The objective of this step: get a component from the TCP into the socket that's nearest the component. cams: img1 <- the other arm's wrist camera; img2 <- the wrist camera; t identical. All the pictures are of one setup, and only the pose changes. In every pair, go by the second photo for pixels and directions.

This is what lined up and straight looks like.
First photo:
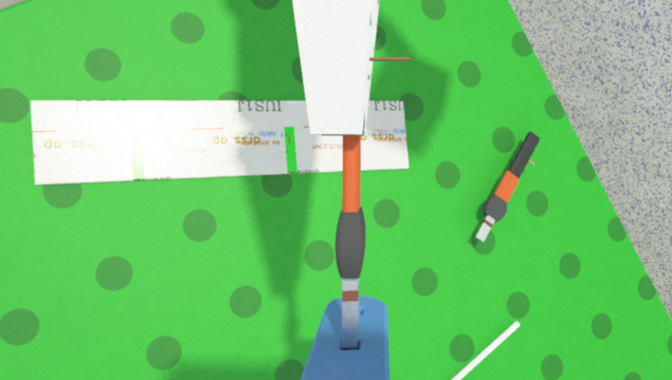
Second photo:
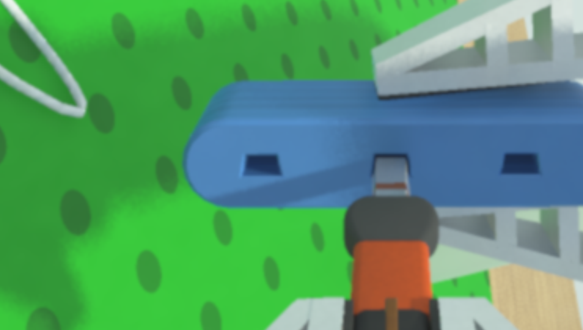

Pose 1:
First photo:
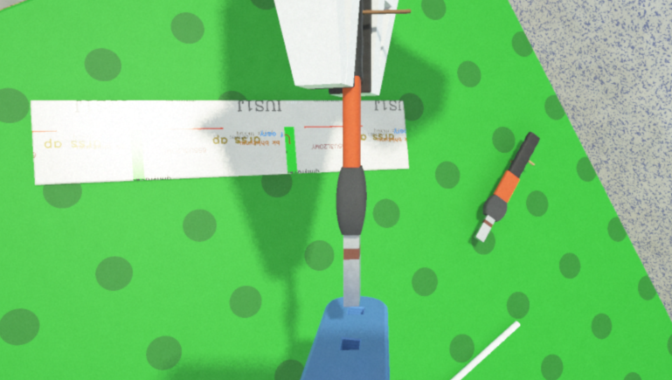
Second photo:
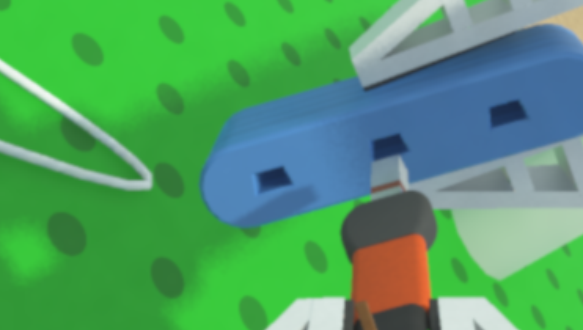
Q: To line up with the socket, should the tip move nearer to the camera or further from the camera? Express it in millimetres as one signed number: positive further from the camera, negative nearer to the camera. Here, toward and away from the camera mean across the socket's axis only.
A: 0
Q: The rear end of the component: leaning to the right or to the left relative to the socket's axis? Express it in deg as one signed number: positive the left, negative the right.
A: 0
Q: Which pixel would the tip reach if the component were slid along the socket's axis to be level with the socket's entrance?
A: (387, 146)

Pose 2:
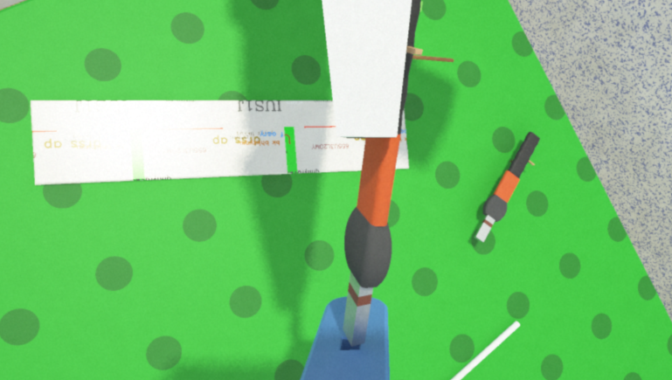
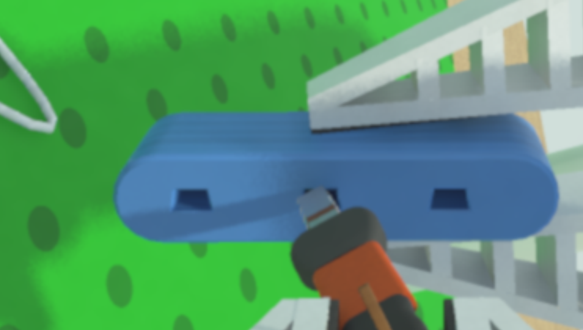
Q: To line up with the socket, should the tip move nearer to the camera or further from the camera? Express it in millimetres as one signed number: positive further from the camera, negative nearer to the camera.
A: 0
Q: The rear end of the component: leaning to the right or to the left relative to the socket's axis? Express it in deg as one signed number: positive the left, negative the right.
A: -13
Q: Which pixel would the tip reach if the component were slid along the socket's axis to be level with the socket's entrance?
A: (313, 196)
